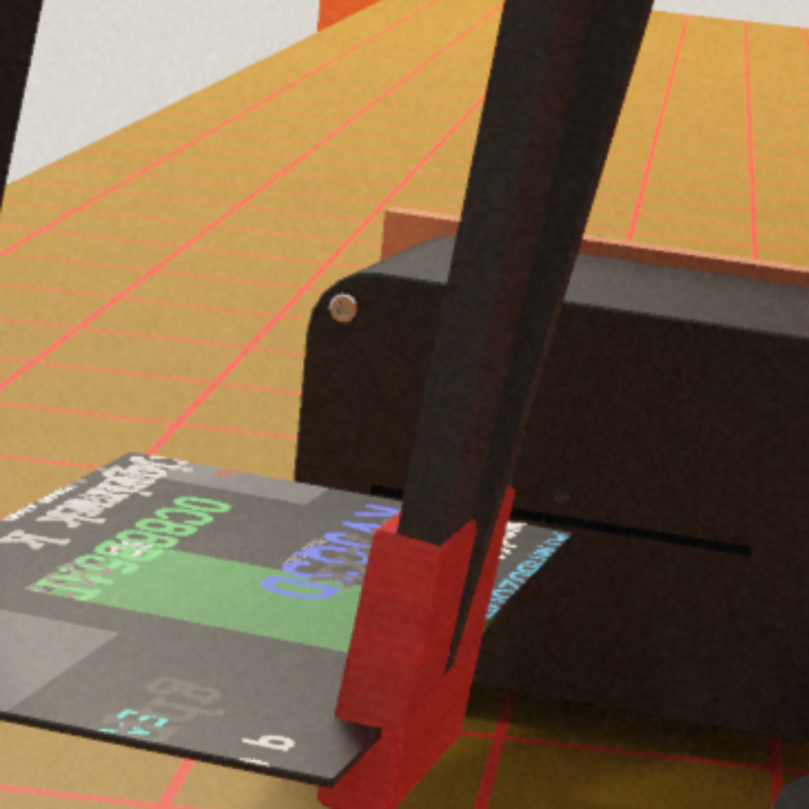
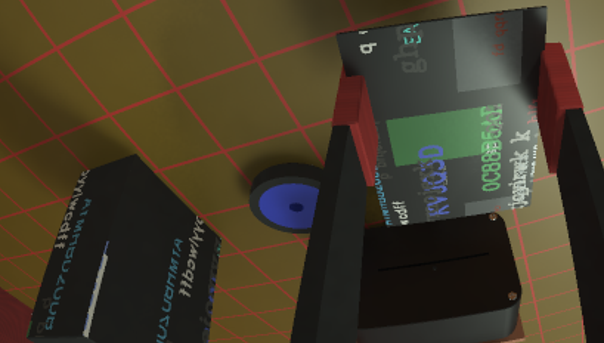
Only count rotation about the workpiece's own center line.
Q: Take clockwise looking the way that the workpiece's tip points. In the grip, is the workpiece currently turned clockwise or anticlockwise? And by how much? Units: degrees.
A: anticlockwise, 6 deg

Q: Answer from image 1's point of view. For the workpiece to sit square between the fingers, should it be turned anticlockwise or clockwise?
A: clockwise

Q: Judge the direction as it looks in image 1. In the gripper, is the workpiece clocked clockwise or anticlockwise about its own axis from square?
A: anticlockwise

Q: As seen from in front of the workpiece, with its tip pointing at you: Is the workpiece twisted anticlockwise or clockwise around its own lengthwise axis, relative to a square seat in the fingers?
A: clockwise
